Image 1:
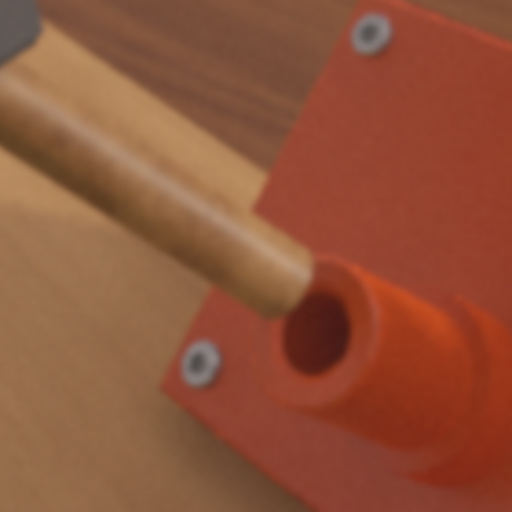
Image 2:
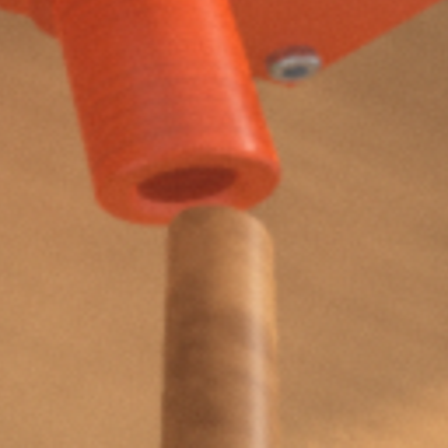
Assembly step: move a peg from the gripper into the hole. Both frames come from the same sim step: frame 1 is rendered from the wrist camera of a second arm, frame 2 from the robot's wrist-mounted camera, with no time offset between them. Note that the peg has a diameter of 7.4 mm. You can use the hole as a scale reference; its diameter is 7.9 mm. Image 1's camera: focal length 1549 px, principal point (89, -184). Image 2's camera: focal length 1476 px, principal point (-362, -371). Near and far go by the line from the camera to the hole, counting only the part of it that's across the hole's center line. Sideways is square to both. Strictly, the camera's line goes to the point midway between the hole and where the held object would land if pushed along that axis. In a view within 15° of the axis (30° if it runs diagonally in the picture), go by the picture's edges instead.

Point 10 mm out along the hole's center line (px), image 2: (225, 323)
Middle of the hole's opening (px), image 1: (311, 331)
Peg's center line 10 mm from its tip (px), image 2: (219, 357)
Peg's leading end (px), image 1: (285, 284)
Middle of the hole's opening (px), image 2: (188, 191)
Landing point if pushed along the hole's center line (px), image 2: (201, 175)
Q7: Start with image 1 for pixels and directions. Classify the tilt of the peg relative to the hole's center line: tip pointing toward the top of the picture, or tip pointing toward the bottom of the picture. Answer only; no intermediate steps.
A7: Down
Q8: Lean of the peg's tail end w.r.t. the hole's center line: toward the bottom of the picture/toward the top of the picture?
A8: Up
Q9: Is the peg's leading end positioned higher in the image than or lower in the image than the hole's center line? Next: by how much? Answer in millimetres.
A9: Higher, 2.9 mm
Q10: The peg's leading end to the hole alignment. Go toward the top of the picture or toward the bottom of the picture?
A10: Down
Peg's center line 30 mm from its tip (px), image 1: (26, 115)
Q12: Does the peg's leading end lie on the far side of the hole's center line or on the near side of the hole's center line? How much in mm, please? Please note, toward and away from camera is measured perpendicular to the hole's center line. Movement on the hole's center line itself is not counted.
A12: Far side, 0.9 mm
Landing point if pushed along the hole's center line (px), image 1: (315, 298)
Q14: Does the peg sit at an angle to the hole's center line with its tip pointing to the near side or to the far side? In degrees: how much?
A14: Near side, 23°
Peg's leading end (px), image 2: (219, 239)
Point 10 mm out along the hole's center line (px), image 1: (248, 302)
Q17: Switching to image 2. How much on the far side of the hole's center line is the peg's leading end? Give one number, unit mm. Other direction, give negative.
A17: -2.8
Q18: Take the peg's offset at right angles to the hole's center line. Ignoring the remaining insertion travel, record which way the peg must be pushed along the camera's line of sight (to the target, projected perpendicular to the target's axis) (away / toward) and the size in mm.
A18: Away, 2.8 mm
